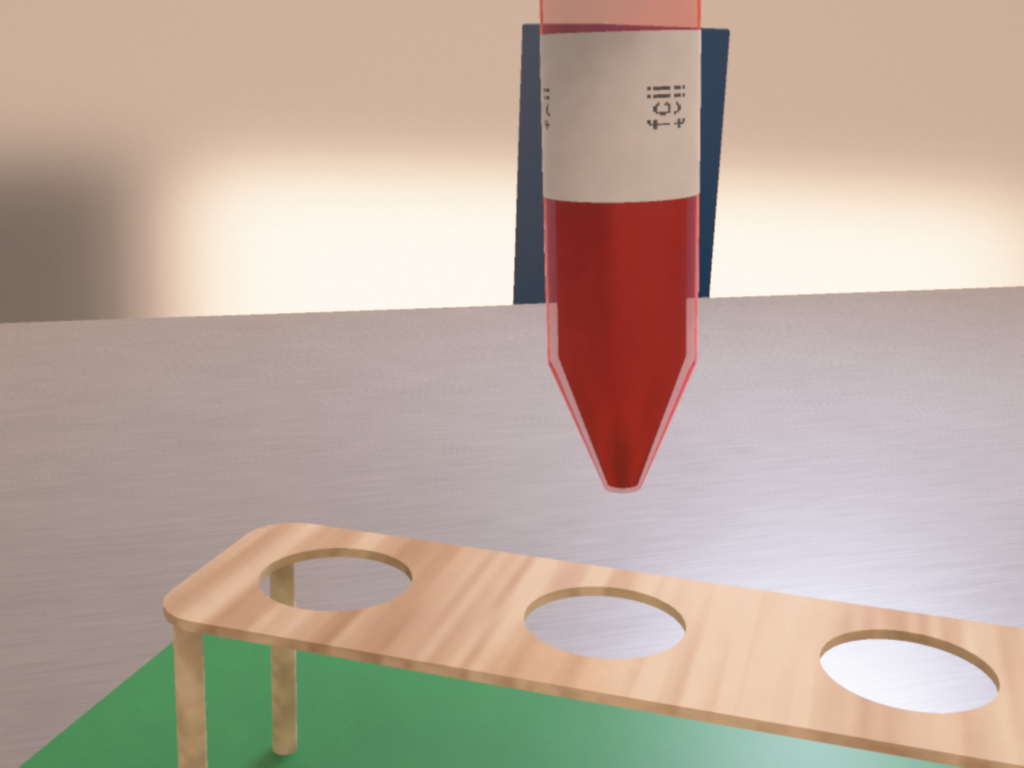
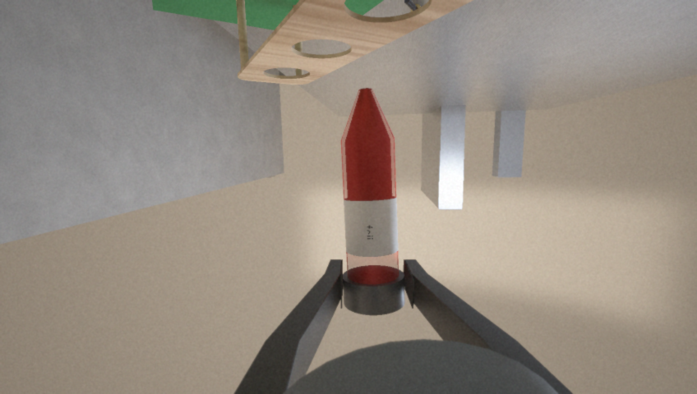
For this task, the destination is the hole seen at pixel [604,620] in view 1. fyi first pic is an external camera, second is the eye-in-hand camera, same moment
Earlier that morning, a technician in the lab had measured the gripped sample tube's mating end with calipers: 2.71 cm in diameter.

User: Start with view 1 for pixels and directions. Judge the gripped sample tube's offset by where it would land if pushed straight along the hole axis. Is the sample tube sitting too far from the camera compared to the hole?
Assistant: Yes
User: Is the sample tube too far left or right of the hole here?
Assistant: right
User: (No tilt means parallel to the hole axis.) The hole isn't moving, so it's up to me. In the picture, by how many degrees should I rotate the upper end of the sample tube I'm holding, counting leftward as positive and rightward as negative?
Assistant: -4°
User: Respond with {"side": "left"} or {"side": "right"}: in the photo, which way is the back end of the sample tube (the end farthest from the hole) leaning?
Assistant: {"side": "left"}
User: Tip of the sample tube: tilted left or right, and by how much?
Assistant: Right by 4°
